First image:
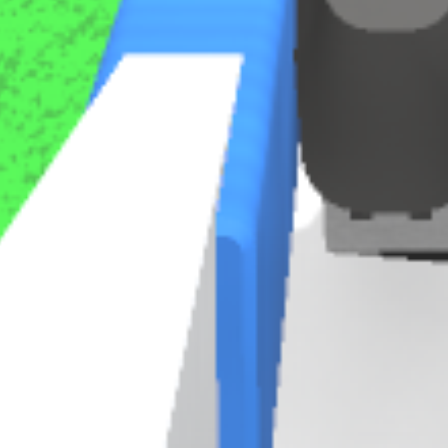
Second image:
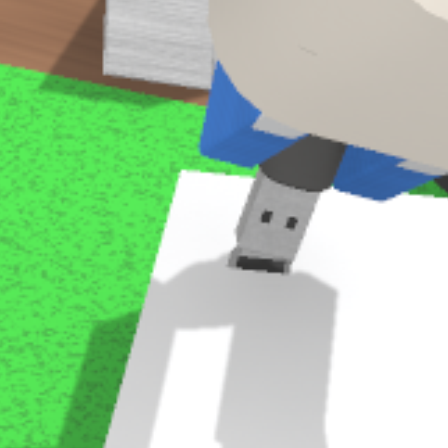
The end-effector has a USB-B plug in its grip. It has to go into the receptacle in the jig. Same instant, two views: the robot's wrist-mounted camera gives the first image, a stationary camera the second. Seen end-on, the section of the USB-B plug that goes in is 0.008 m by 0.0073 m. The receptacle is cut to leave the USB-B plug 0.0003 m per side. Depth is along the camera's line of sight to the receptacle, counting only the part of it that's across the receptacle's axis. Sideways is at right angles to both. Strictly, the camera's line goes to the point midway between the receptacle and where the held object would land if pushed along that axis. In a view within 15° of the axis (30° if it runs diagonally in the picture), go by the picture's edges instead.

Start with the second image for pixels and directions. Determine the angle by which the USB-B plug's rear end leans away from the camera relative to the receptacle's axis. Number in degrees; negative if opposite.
1
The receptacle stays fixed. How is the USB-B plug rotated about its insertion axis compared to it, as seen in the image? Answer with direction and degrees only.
counterclockwise 11 degrees
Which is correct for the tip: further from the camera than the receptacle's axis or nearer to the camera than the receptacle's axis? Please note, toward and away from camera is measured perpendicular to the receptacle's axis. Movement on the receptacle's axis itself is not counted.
Nearer
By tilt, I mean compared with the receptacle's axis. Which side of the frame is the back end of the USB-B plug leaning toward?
Right
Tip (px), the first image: (390, 194)
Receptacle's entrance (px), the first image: (403, 197)
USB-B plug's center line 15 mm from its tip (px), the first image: (390, 83)
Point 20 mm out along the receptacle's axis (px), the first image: (317, 48)
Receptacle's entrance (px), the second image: (261, 256)
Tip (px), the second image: (263, 241)
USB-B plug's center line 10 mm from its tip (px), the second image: (286, 179)
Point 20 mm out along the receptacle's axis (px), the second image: (271, 124)
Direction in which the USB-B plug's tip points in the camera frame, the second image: [-0.32, 0.83, 0.46]
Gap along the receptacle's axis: 3.0 mm
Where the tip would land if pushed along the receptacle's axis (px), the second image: (261, 261)
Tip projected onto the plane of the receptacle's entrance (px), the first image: (402, 215)
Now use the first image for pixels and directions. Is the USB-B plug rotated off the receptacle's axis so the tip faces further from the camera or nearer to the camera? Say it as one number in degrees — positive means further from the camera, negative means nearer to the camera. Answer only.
8
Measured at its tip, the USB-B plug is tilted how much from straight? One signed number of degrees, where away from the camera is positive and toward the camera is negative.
+8°
